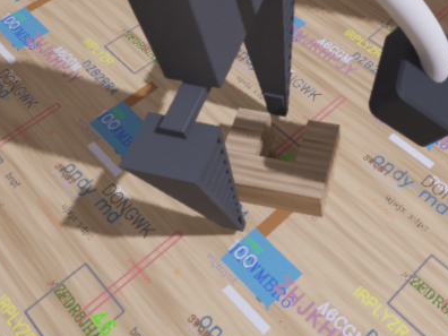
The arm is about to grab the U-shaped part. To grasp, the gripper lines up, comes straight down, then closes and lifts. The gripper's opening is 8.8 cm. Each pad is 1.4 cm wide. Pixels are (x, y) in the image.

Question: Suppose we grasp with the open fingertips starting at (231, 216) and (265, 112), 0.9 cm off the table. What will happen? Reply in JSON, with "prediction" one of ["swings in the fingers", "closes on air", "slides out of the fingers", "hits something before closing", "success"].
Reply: {"prediction": "success"}
